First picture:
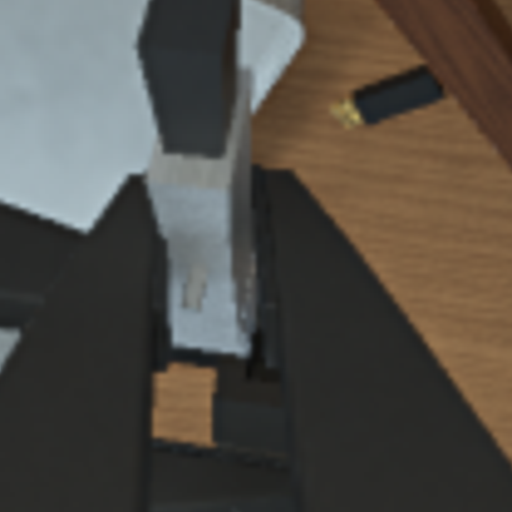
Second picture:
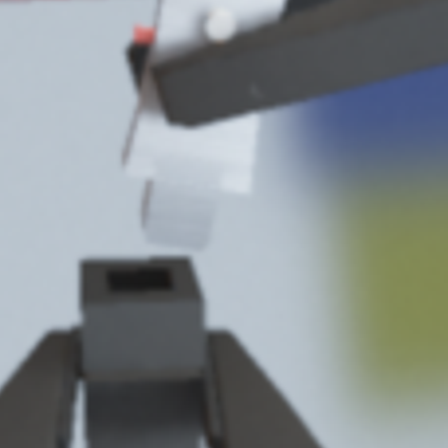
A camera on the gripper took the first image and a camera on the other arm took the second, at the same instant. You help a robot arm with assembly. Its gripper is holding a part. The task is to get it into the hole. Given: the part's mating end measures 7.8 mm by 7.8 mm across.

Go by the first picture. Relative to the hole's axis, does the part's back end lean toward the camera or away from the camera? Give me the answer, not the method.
toward
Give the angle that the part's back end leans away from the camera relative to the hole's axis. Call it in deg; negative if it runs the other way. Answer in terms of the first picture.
-10
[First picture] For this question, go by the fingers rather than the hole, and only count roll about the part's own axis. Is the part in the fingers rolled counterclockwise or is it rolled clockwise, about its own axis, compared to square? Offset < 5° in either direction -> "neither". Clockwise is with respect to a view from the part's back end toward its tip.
clockwise
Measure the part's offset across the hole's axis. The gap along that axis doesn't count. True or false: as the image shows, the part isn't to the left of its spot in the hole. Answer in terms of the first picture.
False
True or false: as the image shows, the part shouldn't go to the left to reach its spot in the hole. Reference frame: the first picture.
True
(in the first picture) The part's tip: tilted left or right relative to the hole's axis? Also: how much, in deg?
right, 2°
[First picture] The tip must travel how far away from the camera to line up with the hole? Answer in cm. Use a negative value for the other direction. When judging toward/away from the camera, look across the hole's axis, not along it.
0.3
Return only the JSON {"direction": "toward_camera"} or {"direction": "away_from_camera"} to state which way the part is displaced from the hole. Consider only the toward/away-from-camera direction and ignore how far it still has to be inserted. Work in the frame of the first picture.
{"direction": "toward_camera"}
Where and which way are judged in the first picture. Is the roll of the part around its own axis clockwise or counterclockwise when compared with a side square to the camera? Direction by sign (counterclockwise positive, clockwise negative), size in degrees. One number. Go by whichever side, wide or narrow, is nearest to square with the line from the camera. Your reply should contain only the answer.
-15
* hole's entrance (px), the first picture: (283, 353)
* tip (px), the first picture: (221, 326)
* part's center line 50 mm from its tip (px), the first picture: (193, 46)
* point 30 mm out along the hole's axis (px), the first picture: (290, 179)
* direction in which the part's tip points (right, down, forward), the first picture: [0.05, 0.66, 0.75]
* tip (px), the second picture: (171, 237)
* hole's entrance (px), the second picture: (138, 278)
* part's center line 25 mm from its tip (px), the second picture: (211, 31)
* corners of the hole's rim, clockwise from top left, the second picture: (105, 267), (167, 265), (174, 290), (108, 292)
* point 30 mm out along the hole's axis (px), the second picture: (138, 46)
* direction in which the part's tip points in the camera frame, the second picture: [-0.17, 0.93, 0.34]
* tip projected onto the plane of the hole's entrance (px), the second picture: (171, 299)
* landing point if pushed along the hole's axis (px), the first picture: (221, 369)
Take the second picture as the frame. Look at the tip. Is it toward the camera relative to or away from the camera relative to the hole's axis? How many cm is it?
toward, 0.7 cm
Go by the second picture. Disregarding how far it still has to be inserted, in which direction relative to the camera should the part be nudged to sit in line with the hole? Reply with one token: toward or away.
away
